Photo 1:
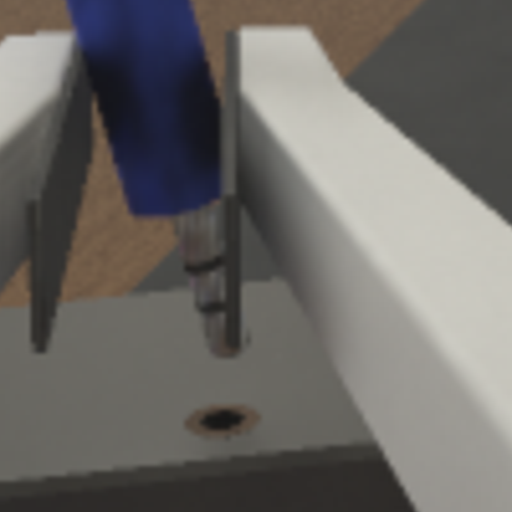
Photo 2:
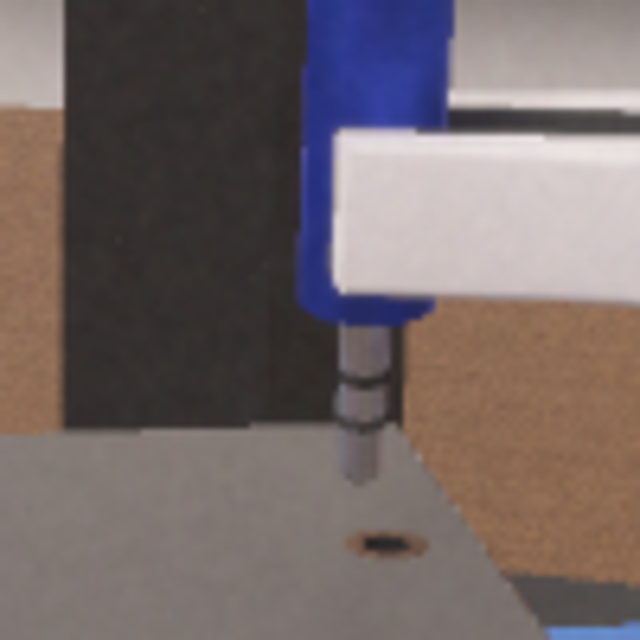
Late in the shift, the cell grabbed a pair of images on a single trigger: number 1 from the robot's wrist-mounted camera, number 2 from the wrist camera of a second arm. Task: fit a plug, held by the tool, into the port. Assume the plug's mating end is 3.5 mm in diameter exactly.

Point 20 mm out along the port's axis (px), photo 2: (398, 274)
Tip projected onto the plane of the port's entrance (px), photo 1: (237, 408)
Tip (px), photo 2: (358, 474)
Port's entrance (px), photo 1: (222, 420)
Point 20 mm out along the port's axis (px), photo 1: (201, 187)
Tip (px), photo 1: (232, 352)

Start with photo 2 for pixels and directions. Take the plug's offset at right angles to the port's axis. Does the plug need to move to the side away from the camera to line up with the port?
No

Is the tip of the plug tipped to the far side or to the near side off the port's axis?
Far side

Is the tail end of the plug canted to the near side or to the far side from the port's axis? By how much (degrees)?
Near side, 11°
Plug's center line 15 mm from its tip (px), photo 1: (182, 183)
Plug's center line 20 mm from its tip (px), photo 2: (370, 217)
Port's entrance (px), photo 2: (386, 545)
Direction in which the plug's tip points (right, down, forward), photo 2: [-0.08, 0.83, 0.55]
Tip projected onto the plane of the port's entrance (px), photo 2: (356, 539)

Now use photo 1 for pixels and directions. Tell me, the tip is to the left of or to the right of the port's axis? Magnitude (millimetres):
Right, 1.3 mm

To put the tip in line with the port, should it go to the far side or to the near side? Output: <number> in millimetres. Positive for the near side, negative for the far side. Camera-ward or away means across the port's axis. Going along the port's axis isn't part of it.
2.0

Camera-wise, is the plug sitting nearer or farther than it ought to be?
farther
